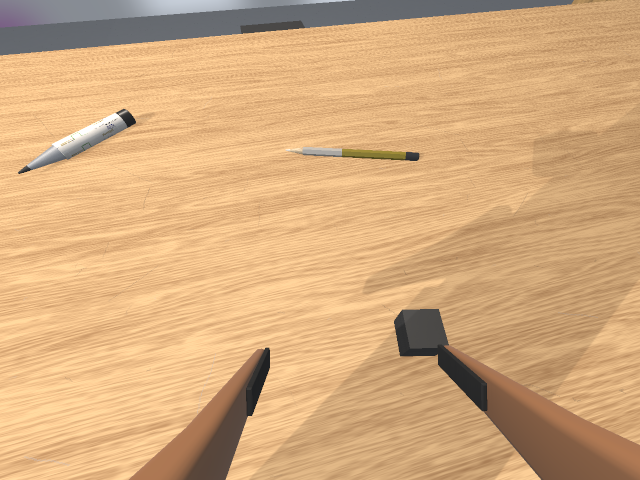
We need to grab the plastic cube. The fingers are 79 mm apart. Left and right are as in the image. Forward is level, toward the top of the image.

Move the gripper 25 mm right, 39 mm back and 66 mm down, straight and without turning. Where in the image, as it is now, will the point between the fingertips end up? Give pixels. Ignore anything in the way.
(389, 448)

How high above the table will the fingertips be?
-10 mm

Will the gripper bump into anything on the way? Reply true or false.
true
